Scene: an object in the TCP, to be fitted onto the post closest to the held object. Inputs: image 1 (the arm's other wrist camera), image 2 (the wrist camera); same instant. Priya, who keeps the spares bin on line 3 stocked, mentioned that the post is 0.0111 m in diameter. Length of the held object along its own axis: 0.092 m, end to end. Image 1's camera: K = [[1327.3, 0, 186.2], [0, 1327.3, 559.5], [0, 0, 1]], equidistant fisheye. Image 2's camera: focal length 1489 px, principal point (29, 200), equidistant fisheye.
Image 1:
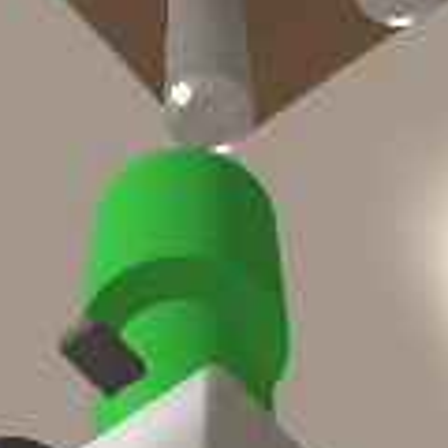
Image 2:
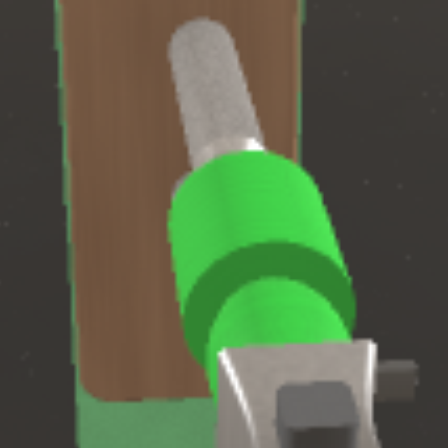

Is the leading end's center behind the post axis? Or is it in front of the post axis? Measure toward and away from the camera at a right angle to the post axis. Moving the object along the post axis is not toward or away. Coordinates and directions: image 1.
behind
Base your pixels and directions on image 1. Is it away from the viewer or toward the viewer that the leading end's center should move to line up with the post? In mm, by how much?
3.4 mm toward
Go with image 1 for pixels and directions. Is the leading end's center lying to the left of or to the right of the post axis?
left
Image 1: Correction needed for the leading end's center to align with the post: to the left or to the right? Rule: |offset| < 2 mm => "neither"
right
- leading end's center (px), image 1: (184, 228)
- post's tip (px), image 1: (209, 120)
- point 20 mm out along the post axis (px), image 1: (212, 193)
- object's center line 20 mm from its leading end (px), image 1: (183, 327)
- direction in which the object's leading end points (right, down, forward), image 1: [0.00, -0.68, 0.73]
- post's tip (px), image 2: (233, 175)
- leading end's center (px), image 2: (246, 220)
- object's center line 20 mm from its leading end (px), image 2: (265, 301)
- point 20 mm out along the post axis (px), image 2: (249, 243)
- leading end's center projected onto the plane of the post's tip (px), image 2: (227, 146)
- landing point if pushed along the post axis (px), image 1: (184, 145)
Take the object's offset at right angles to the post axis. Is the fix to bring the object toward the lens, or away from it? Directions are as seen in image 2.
Away from the lens, 4.6 mm.
